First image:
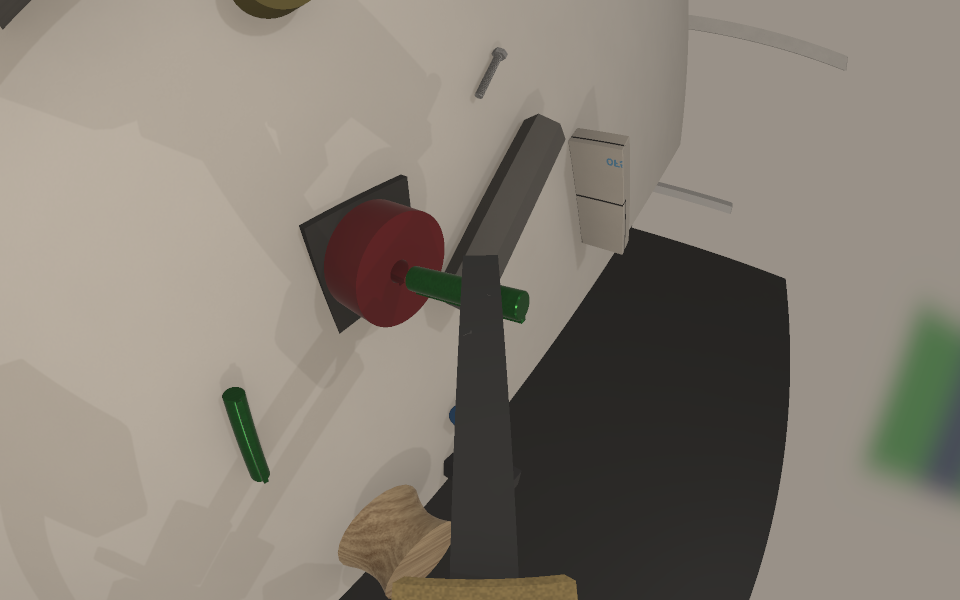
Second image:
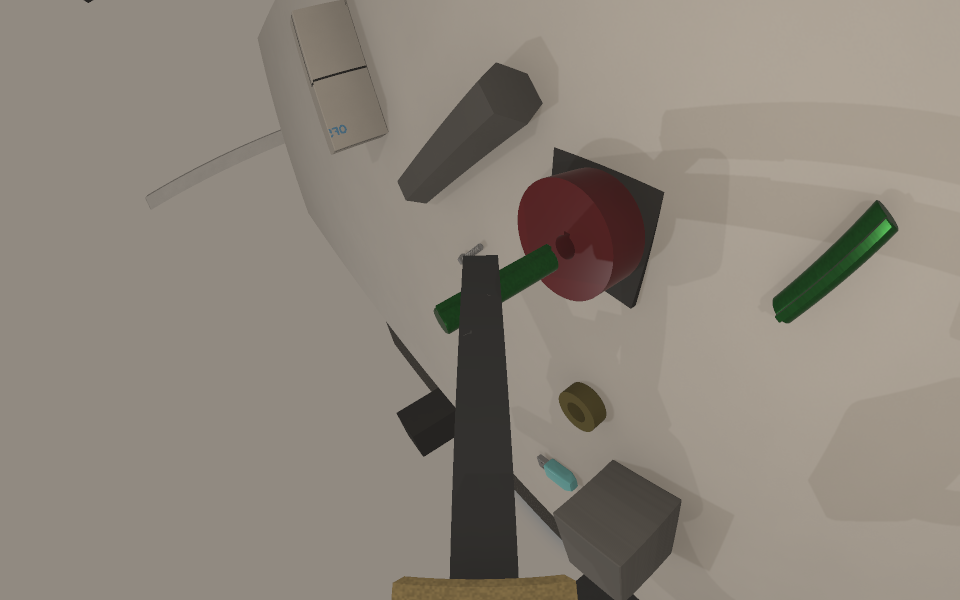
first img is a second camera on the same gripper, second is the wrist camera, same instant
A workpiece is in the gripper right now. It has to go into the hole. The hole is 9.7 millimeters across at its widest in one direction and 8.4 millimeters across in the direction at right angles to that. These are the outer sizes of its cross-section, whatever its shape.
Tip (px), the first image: (413, 278)
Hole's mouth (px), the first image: (399, 271)
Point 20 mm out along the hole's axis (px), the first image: (445, 293)
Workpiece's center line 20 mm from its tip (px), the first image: (464, 291)
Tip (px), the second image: (550, 258)
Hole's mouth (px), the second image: (565, 247)
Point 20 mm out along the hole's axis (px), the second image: (517, 269)
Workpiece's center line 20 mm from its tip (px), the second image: (497, 289)
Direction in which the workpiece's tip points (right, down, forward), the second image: [0.83, -0.48, 0.30]
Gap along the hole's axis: 7.5 mm
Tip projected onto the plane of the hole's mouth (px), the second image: (566, 250)
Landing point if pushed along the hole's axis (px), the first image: (397, 270)
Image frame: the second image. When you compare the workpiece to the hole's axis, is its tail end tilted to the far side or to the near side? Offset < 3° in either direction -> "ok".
Far side
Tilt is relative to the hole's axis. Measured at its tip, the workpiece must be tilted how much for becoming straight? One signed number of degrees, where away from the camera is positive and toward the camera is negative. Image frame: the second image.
+9°
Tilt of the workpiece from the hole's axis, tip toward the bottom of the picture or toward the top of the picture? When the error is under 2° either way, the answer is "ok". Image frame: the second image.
Up
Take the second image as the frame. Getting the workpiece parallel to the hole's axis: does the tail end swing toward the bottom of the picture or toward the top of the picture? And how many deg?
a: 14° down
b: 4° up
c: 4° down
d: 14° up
b
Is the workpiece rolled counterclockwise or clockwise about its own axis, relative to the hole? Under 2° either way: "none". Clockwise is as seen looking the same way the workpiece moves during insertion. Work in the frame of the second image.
none
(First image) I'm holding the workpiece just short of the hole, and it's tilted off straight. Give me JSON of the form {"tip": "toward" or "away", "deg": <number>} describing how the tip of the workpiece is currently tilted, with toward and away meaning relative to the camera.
{"tip": "away", "deg": 5}
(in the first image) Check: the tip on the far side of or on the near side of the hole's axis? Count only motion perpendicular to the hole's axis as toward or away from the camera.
Near side
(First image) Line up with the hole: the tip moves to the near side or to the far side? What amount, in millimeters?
1.2 mm to the far side
